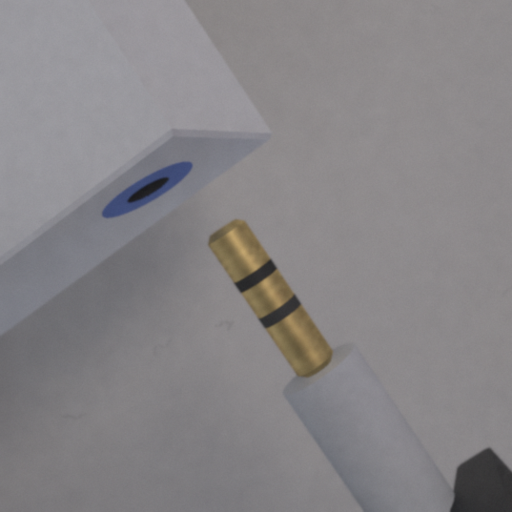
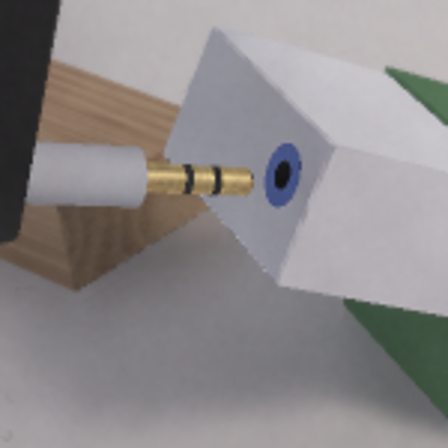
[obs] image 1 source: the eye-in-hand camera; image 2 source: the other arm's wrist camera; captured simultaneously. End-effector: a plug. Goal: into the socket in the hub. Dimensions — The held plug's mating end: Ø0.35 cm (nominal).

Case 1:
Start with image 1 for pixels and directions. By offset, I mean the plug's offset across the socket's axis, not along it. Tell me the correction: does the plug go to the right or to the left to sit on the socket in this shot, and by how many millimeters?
To the left, 3 millimeters
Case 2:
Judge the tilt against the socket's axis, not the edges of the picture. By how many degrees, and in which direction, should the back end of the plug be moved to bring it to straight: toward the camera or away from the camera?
11.9°, toward the camera
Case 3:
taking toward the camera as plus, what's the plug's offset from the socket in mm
+1 mm
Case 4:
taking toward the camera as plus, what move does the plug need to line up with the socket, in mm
-1 mm
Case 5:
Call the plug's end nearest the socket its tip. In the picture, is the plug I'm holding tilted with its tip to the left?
Yes
